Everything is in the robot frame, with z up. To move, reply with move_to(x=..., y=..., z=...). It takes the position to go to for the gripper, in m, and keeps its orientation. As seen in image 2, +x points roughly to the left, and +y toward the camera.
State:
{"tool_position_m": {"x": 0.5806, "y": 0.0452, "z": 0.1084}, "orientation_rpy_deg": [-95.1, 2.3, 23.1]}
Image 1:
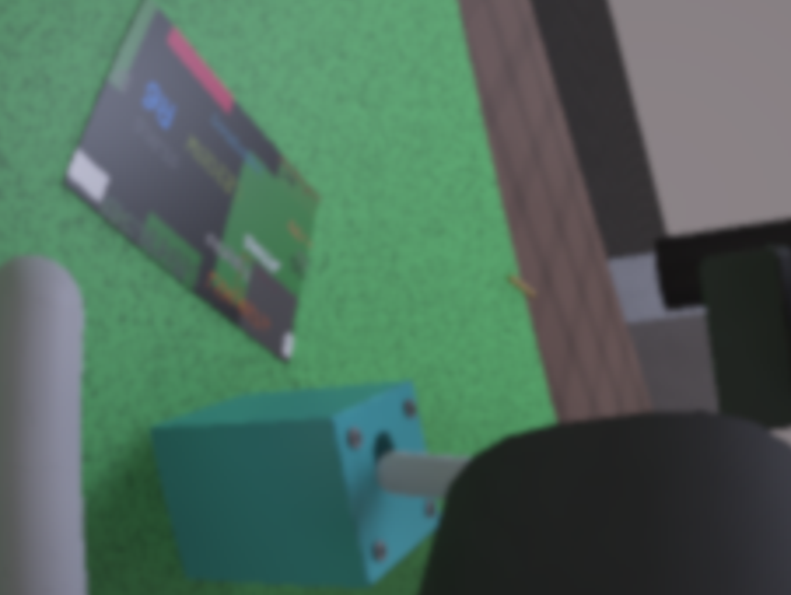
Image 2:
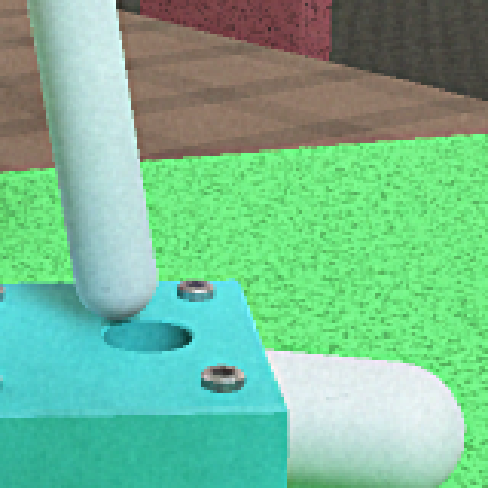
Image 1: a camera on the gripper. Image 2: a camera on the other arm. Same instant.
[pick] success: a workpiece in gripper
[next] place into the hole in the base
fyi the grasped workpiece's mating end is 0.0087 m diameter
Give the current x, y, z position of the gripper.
{"x": 0.5806, "y": 0.0452, "z": 0.1084}
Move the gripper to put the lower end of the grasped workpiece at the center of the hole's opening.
move_to(x=0.5782, y=0.0502, z=0.1081)
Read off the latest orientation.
[-95.1, 2.3, 23.1]
